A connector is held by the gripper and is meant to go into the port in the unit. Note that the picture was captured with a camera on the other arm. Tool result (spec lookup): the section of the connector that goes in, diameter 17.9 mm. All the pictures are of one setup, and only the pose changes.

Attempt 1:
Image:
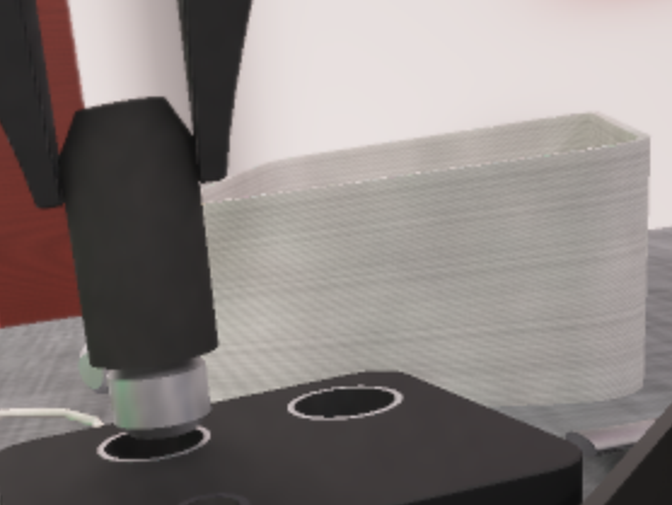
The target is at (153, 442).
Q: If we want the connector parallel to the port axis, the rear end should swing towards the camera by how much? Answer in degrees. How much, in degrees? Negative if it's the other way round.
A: 3
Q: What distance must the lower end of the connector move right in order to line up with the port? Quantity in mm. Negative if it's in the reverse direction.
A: -2
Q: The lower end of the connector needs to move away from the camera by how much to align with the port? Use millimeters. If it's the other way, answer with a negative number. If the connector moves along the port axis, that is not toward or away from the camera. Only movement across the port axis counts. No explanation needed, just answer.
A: -1
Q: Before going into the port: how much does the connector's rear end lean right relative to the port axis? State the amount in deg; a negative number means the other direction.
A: 0
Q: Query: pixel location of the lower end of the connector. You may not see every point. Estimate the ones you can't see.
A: (164, 429)

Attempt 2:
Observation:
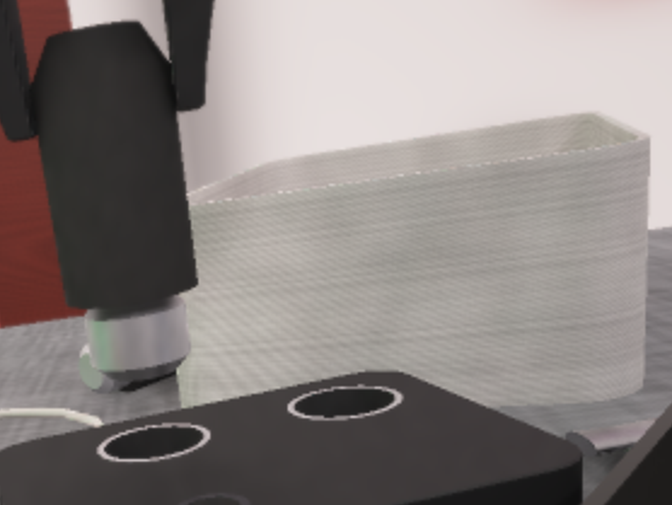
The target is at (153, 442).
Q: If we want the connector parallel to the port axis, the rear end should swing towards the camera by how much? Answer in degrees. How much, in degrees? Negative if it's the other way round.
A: 0
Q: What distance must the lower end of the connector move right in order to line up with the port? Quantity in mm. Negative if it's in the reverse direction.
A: 0
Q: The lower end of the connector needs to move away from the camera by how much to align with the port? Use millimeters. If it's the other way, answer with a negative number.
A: 0
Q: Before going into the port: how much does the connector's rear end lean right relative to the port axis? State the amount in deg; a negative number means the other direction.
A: 0
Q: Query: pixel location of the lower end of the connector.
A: (143, 371)

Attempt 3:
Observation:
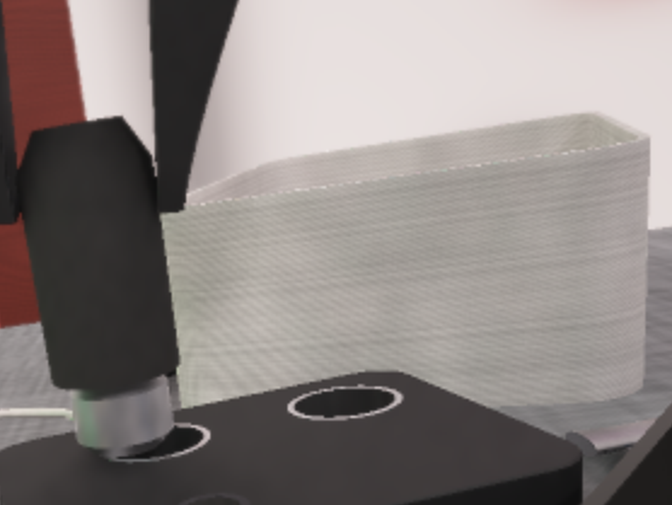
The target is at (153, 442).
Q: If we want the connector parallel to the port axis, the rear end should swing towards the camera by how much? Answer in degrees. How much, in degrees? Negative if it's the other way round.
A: 0
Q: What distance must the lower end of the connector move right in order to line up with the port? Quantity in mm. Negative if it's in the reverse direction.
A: 5
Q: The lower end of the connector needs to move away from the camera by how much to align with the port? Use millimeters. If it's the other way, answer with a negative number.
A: 0
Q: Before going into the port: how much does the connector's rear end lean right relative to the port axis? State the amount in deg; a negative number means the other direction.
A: 0
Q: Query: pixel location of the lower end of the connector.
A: (127, 445)

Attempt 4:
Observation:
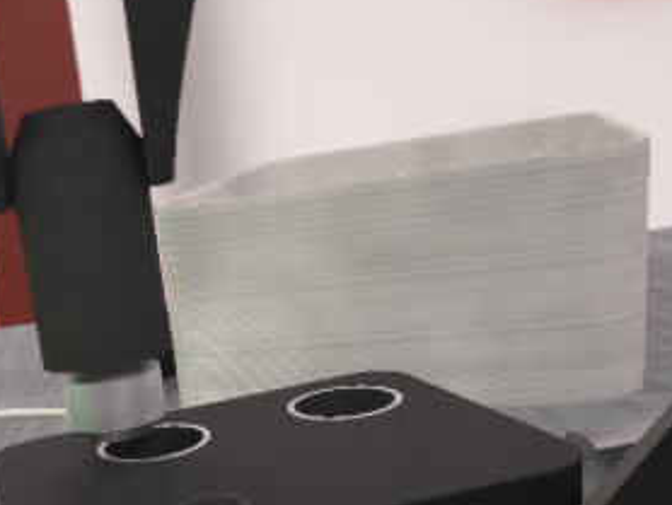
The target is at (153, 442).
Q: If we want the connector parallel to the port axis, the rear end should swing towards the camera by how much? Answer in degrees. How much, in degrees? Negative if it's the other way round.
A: 2
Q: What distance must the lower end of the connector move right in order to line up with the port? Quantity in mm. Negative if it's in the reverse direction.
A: 6
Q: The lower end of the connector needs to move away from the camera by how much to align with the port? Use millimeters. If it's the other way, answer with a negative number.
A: 0
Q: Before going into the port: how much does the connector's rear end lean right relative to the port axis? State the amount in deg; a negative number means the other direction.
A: 0
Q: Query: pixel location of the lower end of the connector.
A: (119, 432)

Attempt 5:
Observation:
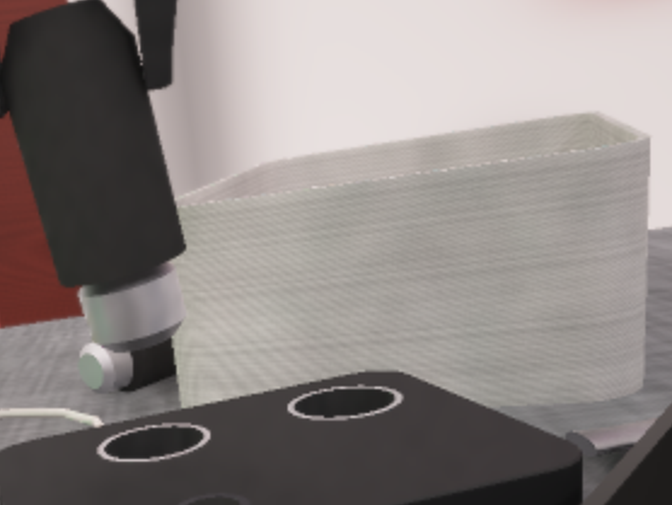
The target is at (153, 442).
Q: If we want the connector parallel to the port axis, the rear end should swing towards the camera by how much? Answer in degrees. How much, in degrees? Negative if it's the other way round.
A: -3
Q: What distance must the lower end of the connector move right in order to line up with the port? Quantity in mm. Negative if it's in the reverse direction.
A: -1
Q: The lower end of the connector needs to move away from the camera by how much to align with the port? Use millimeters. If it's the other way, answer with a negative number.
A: -5
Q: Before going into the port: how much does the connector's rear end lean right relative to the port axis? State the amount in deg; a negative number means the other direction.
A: -7
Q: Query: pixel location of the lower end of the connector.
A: (142, 340)

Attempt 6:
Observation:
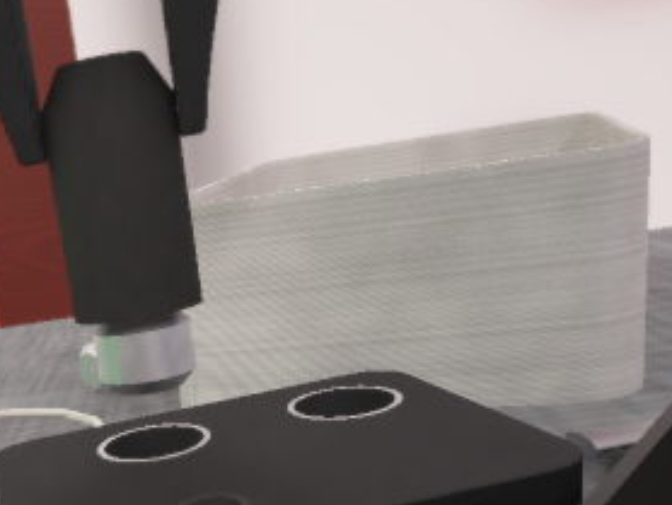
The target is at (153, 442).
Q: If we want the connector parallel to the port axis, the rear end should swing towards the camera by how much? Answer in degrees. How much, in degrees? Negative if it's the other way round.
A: 3
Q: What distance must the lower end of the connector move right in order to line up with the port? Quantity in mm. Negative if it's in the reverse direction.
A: -1
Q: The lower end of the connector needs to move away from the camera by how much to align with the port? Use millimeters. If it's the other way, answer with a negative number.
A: -4
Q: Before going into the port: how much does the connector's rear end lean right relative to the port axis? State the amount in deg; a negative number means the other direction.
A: -1
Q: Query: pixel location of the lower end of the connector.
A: (150, 386)

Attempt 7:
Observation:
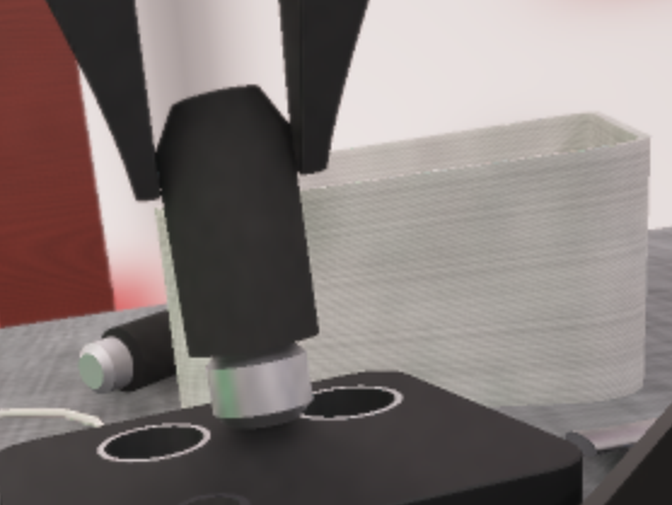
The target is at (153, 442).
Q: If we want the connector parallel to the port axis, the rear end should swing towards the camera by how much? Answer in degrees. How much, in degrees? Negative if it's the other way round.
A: 7
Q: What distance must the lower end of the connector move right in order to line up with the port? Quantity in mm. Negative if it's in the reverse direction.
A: -20
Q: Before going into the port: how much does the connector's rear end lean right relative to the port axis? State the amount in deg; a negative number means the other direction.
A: -2
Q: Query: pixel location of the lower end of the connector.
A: (264, 420)

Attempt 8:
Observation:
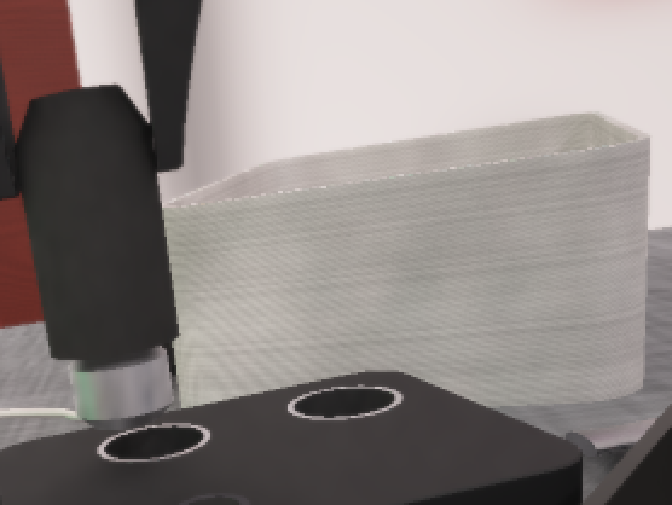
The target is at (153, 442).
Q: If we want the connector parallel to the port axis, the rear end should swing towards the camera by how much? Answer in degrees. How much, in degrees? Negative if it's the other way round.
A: 2
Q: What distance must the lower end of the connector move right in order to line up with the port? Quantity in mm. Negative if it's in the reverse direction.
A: 4
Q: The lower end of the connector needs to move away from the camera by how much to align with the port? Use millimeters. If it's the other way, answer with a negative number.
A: 0
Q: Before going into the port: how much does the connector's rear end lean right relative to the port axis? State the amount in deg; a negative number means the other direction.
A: 0
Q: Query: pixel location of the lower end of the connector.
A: (126, 420)
